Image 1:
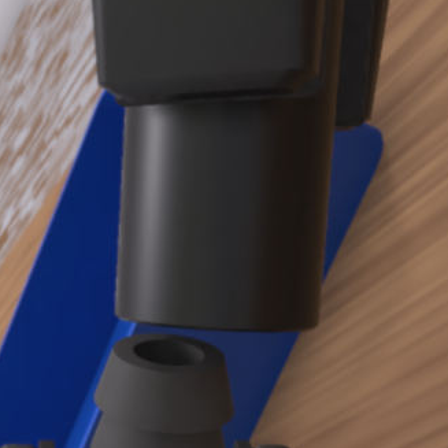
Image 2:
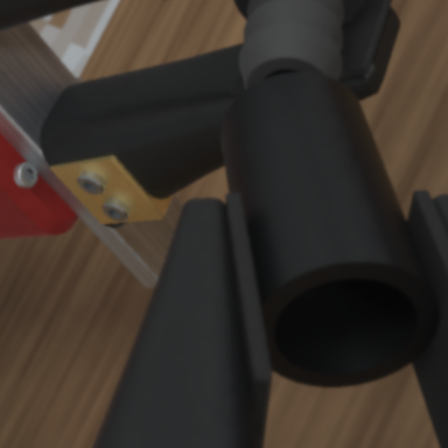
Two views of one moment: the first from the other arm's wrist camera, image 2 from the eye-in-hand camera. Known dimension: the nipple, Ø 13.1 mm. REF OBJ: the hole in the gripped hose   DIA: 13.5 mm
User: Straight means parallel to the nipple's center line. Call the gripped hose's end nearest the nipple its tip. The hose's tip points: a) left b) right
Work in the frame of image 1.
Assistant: b
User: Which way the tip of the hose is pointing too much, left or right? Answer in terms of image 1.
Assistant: It points too much to the right.
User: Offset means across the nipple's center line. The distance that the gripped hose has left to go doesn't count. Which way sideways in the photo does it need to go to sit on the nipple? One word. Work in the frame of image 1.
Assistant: left
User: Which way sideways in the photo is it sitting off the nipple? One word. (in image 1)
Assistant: right
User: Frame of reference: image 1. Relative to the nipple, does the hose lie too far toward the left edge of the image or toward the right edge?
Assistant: It lies too far toward the right edge.
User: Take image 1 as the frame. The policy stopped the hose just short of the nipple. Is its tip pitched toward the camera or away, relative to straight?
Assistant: Its tip is pitched toward the camera.
